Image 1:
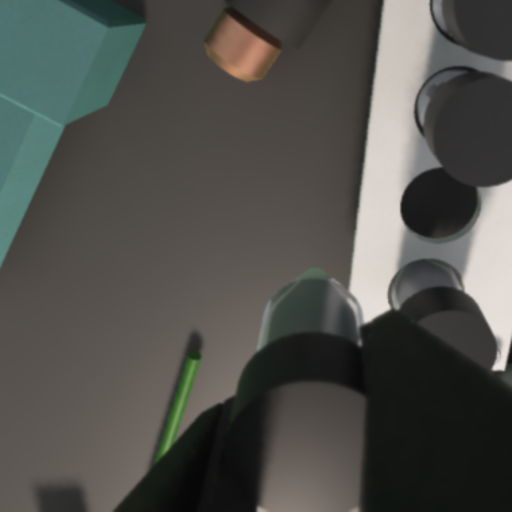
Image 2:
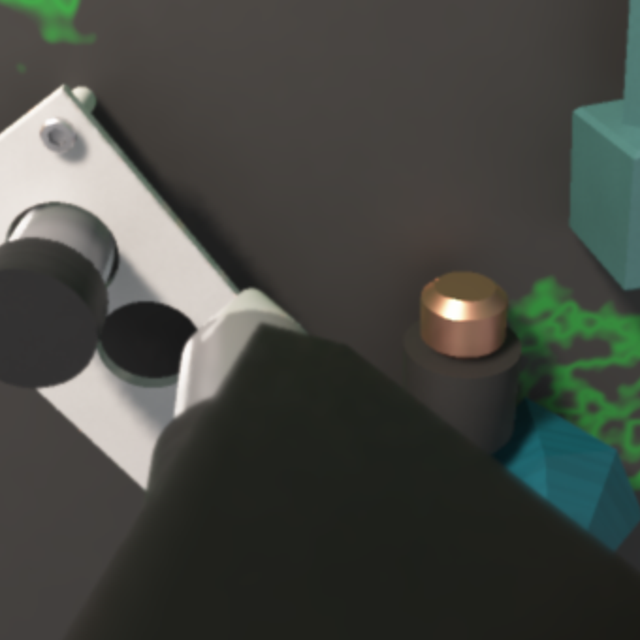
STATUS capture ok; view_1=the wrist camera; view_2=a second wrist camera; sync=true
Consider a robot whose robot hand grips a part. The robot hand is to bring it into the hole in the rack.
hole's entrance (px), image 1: x=440, y=206
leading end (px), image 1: x=314, y=277
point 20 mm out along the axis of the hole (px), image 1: x=460, y=239
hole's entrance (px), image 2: x=149, y=346
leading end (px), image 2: x=251, y=302
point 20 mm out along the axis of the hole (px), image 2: x=135, y=412
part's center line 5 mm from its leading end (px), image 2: x=251, y=320
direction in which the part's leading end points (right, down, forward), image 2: [0.00, -0.49, 0.87]
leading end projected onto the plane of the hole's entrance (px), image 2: x=251, y=230
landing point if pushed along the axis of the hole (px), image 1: x=316, y=229
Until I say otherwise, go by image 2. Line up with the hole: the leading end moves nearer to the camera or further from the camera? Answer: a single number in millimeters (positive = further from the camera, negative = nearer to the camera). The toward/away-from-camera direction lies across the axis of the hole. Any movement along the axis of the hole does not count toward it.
+28
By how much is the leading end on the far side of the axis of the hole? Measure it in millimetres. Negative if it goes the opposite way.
-28
